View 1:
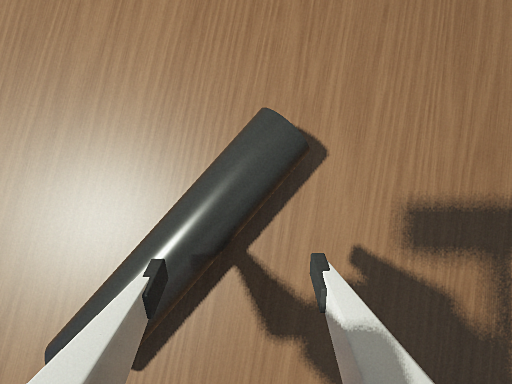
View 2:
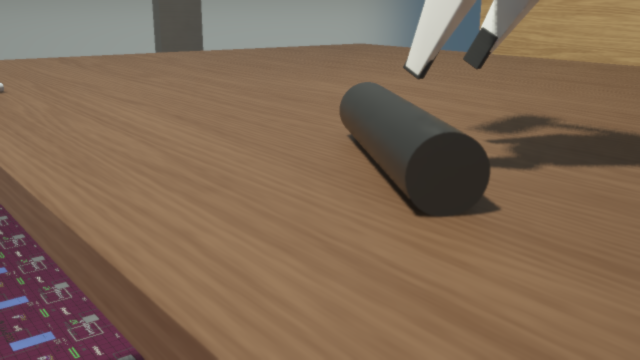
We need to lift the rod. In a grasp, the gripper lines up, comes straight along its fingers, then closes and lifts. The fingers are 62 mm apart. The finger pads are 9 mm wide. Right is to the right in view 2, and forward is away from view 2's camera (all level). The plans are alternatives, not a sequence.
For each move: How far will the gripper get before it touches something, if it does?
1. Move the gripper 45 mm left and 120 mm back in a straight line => All the way
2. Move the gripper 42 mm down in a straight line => About 15 mm
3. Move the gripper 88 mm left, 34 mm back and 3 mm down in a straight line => All the way
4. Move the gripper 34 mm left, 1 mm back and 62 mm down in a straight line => About 15 mm
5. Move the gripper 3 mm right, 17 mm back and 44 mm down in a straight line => About 16 mm
